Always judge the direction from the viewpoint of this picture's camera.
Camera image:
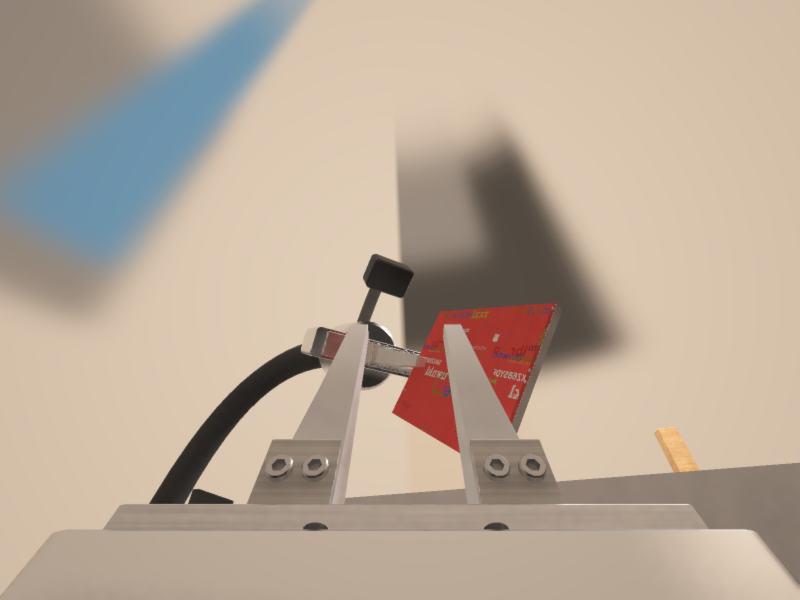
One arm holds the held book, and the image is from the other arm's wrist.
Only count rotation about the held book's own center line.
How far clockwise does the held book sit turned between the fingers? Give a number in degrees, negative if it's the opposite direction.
14
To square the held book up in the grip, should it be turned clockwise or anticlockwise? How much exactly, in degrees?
Anticlockwise, 14°
